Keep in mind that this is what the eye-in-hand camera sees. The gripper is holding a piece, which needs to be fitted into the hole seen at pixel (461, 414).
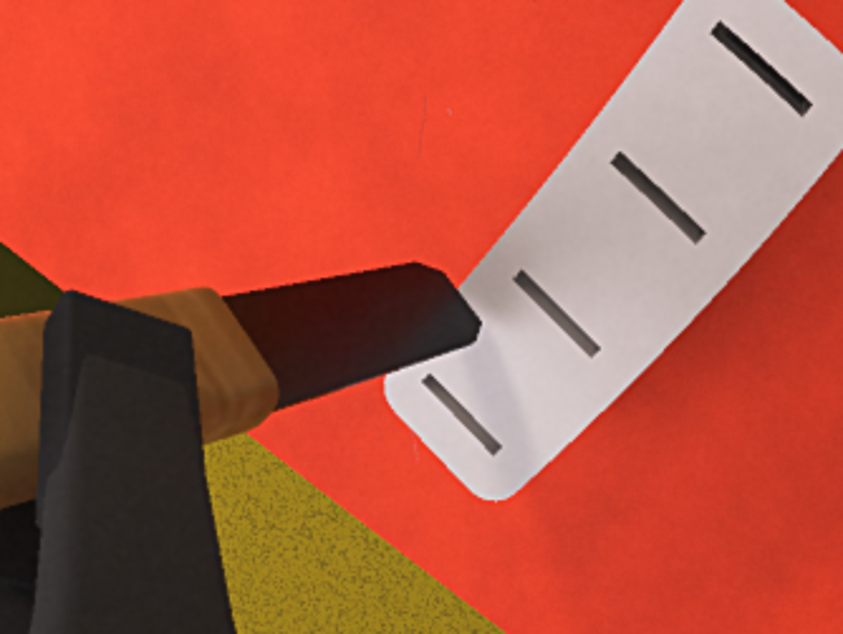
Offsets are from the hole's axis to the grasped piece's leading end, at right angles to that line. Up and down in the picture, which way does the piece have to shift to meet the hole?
Down
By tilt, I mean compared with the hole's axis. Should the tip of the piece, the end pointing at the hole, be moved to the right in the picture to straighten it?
No
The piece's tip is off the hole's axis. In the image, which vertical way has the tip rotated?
Down
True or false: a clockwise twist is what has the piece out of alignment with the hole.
True
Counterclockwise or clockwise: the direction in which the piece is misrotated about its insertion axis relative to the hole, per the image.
clockwise
